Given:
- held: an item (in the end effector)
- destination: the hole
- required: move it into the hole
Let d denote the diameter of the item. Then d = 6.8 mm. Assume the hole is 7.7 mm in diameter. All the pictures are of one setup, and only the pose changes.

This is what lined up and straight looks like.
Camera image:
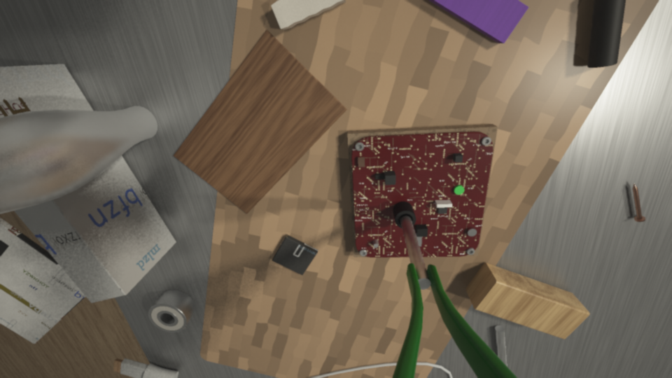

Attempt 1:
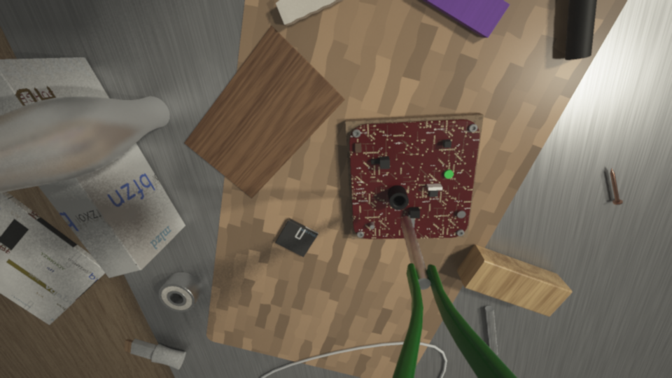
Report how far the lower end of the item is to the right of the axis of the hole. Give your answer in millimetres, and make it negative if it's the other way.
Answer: 1.0

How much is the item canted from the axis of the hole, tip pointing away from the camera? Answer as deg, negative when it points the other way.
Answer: 0

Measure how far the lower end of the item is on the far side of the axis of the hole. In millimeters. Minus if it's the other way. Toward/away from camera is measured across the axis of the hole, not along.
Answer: 4.0

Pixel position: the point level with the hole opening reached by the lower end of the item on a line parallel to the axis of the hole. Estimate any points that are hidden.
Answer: [401, 206]

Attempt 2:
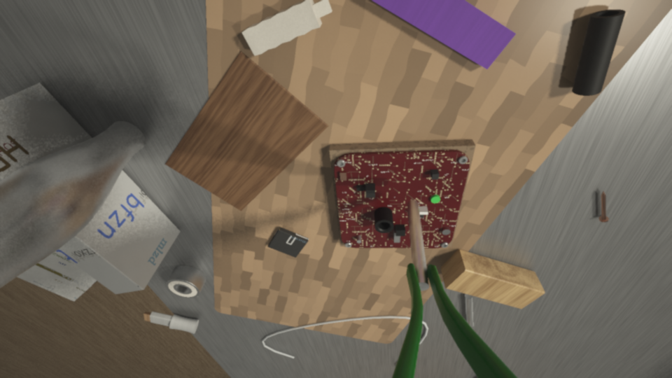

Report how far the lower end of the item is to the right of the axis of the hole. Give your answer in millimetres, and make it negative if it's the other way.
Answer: 19.9

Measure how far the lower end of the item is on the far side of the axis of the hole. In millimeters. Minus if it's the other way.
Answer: -26.2

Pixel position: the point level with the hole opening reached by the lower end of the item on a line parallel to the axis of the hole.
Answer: [411, 195]

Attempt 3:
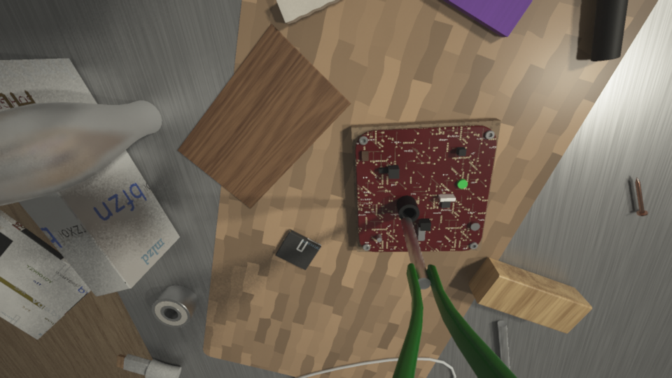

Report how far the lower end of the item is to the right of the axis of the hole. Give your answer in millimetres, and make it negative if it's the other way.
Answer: -3.1

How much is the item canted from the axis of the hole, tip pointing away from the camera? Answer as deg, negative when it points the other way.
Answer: 1

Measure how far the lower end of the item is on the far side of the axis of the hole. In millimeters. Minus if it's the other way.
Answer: 3.2

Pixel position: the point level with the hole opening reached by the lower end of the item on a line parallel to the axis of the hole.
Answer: [405, 219]
